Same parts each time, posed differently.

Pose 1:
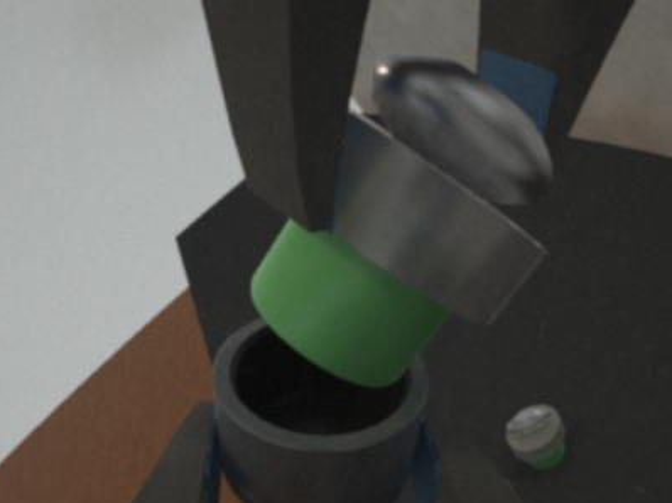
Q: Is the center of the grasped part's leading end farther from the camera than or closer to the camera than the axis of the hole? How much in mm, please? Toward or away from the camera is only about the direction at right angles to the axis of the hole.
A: closer, 0.3 mm
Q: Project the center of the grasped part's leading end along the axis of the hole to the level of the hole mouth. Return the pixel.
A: (322, 369)

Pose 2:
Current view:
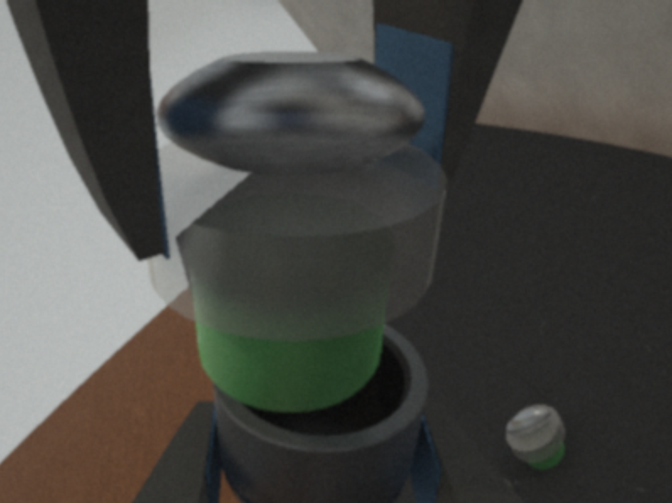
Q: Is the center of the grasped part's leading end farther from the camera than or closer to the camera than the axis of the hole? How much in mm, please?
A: closer, 4.0 mm
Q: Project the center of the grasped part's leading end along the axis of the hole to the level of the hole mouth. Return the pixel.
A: (289, 383)

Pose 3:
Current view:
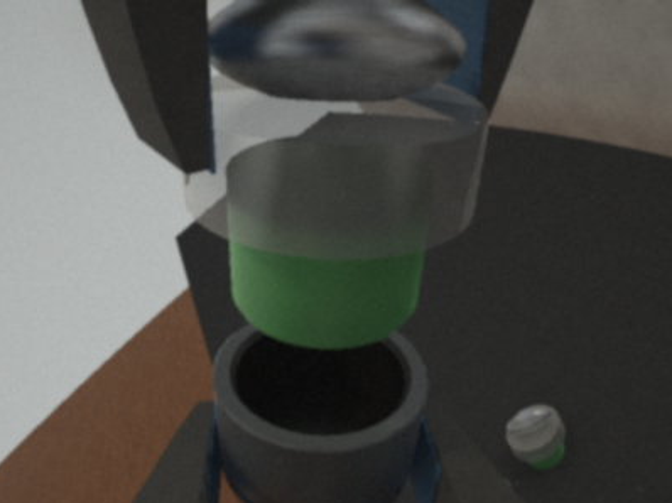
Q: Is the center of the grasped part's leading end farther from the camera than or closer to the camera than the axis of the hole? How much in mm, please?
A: 0.0 mm
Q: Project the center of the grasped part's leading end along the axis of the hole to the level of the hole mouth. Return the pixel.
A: (320, 368)
